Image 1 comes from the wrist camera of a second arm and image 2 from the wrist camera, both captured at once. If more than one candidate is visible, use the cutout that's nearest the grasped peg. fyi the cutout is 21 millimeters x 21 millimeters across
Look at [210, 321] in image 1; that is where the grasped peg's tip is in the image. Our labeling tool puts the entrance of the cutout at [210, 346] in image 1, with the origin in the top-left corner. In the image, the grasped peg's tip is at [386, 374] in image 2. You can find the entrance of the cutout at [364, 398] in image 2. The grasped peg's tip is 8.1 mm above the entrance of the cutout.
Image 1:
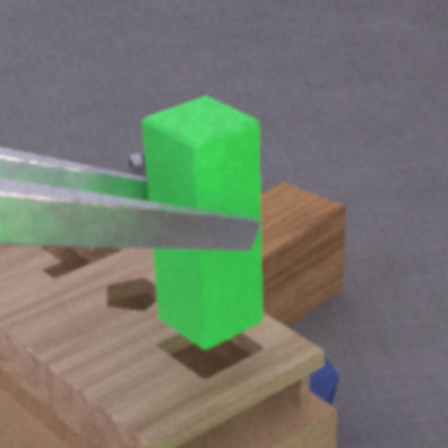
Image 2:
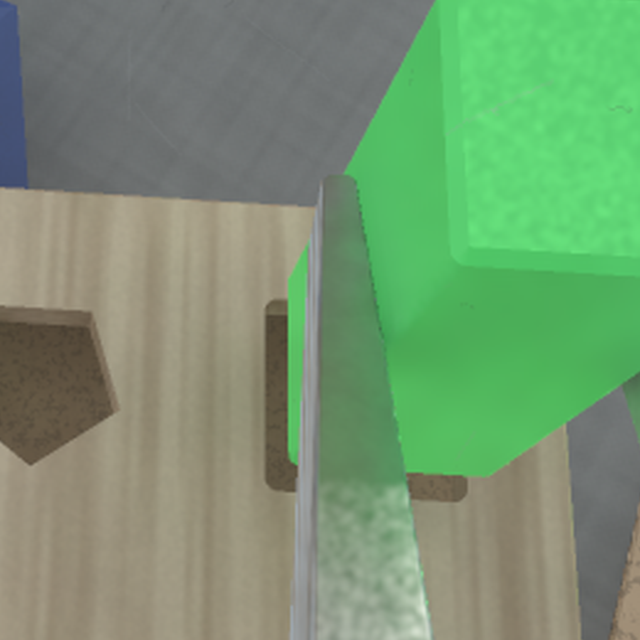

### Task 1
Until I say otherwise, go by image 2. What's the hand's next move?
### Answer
It's lined up and straight, so slide it straight in.
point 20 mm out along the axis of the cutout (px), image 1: [207, 282]
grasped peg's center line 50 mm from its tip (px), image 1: [201, 145]
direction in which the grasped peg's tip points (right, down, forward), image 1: [0.01, 0.79, 0.61]
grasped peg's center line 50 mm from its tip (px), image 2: [567, 166]
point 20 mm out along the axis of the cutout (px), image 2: [414, 340]
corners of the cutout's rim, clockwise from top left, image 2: [264, 297], [459, 310], [468, 503], [264, 490]
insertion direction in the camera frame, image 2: [-0.02, 0.35, 0.94]
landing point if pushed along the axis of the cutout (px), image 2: [367, 396]
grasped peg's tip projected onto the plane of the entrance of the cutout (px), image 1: [212, 346]

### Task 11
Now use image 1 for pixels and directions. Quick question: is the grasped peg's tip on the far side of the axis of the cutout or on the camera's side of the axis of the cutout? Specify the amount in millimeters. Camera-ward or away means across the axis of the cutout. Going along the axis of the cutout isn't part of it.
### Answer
camera's side, 0.2 mm
